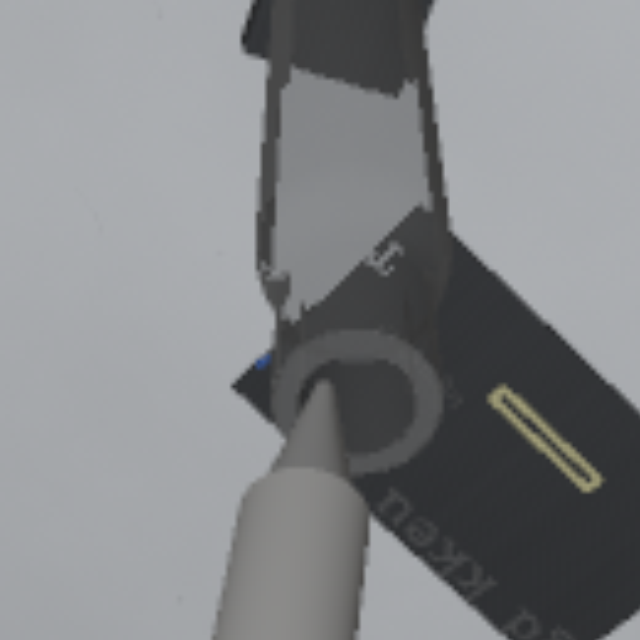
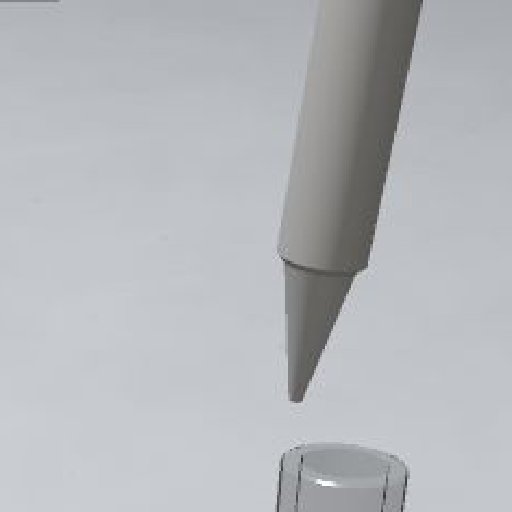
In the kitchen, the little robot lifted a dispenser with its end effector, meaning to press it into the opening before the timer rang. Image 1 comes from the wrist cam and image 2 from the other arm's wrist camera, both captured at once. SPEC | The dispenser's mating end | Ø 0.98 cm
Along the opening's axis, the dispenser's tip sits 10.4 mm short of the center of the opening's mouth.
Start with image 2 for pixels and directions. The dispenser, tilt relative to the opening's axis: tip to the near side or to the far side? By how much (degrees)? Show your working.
If it were straight, the dispenser would be seen about 74° from end-on
It's seen about 69° from end-on
Its back end leans 74 - 69 = 5° to the near side, so its tip points to the far side
Final answer: 5 degrees to the far side
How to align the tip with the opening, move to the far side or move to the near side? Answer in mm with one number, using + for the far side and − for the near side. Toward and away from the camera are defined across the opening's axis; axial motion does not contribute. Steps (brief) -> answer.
Image 2: tip at [295, 399], opening at [344, 463]
Image 1: tip at [324, 388], opening at [357, 405]
Let g be the gap along the axis, d the offset away from image 2's camera, and s the offset to the right in image 2
s ≈ -8.0 mm
In image 2 it looks 8.1 mm out along the axis: 0.95 g + 0.32 d + 0.01 s = 8.1
In image 1 it looks -3.3 mm across the axis (right is positive): 0.98 d - 0.21 s = -3.3
Solving: g = 10.3 mm, d = -5.1 mm
Final answer: +5.1
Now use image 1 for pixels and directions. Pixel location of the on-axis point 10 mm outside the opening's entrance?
[358, 458]
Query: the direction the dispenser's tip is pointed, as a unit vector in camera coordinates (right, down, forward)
[0.15, -0.55, 0.82]
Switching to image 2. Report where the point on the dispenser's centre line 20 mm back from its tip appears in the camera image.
[321, 259]
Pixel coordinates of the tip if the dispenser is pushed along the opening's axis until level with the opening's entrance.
[288, 469]
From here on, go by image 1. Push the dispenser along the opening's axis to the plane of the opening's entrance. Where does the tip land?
[325, 335]
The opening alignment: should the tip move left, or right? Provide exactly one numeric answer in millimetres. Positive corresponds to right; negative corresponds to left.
+3.4
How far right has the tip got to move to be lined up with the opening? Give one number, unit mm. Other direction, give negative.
+3.4
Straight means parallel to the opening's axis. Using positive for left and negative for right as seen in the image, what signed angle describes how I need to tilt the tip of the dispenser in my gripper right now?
5°
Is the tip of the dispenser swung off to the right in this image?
Yes.
